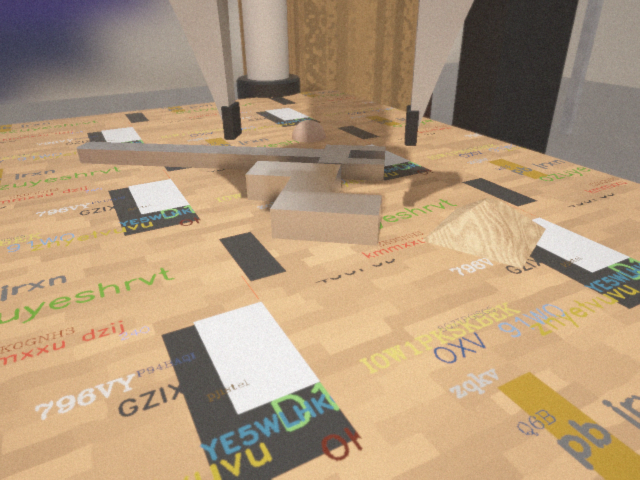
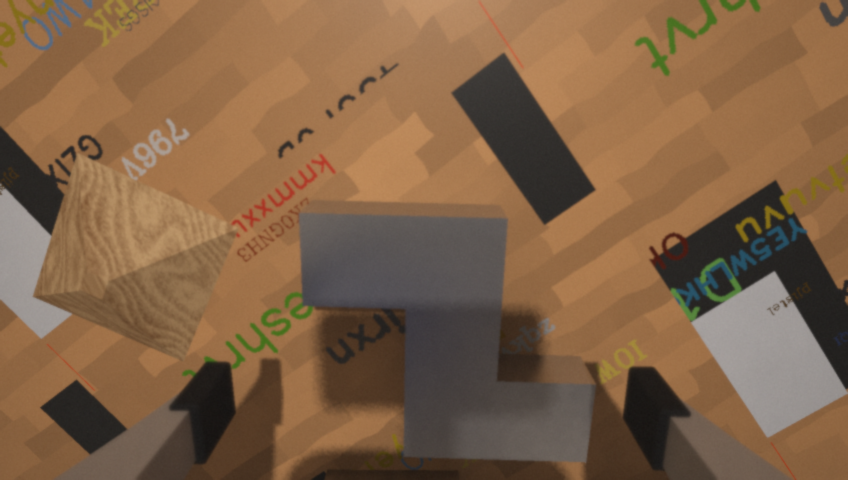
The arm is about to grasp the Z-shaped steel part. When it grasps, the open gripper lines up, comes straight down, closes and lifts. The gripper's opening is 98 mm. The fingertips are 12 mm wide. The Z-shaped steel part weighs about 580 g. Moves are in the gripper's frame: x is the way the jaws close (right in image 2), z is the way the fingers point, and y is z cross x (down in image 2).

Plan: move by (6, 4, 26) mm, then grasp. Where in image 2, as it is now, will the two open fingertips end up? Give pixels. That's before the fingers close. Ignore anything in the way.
(287, 351) and (613, 355)

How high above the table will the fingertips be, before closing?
21 mm

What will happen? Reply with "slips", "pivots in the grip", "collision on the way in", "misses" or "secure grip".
misses

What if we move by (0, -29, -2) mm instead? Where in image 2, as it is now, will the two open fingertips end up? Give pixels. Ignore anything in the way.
(219, 283) and (641, 288)

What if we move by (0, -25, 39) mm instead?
(271, 249) and (589, 252)
